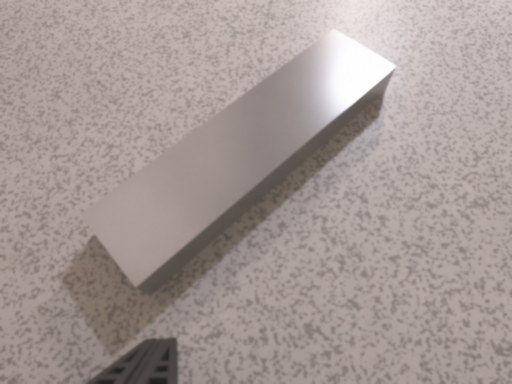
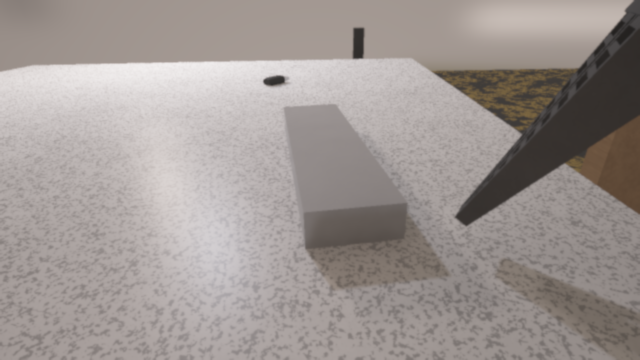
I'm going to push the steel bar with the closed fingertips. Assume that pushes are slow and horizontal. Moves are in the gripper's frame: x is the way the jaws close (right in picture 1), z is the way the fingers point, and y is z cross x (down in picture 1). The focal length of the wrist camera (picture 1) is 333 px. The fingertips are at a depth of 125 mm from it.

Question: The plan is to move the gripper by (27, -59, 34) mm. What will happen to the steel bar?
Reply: It slides, and turns clockwise by about 10° (seen from above).

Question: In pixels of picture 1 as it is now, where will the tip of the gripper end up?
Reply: (234, 182)

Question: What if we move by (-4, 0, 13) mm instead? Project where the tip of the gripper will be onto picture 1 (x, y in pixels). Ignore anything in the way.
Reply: (162, 330)
